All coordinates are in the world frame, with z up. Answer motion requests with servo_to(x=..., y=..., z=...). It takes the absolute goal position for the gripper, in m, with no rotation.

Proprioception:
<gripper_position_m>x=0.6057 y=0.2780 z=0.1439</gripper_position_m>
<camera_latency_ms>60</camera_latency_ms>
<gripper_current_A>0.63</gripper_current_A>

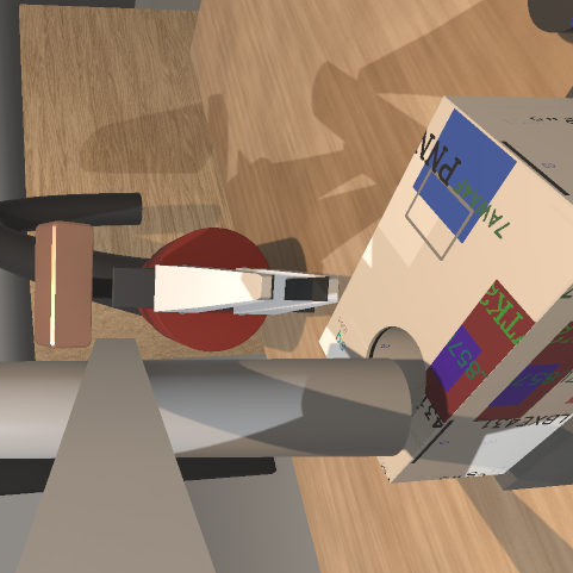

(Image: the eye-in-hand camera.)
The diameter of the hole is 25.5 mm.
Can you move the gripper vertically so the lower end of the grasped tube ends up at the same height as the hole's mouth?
servo_to(x=0.6057, y=0.2780, z=0.1325)
